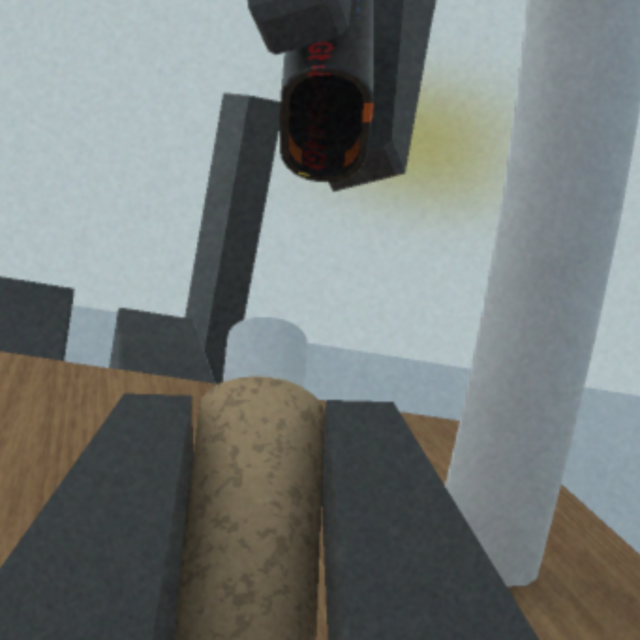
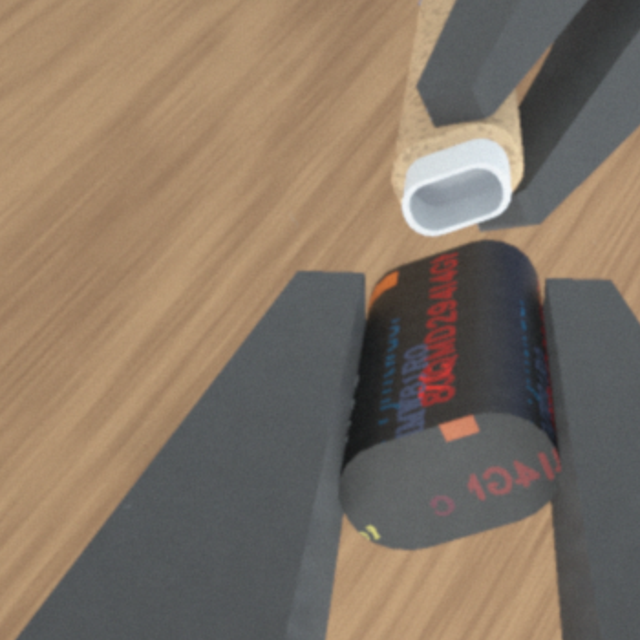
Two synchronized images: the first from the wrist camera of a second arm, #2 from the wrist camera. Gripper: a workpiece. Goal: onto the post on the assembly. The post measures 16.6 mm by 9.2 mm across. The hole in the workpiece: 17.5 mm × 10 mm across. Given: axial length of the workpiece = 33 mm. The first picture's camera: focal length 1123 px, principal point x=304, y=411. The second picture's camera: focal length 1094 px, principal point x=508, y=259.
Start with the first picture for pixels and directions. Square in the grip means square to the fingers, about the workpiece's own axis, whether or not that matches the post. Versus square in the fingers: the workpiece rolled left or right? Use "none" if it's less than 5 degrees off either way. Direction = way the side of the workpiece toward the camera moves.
right

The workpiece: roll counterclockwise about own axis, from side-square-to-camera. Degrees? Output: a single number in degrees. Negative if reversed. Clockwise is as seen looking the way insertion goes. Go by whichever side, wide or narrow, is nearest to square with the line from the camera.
+1

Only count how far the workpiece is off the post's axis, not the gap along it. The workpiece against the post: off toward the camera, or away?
toward the camera

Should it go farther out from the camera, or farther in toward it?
Farther out from the camera, 2.6 mm.
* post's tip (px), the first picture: x=267, y=364
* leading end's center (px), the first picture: x=325, y=128
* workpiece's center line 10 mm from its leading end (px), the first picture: x=327, y=82
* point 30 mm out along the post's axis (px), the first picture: x=280, y=191
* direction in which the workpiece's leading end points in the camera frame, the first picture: [-0.04, 0.80, -0.60]
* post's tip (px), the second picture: x=456, y=199
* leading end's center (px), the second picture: x=454, y=297
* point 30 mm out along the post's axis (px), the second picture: x=452, y=299
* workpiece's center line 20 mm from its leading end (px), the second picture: x=451, y=397
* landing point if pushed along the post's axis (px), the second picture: x=459, y=162
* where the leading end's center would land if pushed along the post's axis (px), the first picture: x=315, y=353

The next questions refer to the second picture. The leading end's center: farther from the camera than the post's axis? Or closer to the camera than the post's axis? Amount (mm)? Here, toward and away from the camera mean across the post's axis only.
6.1 mm closer

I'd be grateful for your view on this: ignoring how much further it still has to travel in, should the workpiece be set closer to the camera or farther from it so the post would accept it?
farther
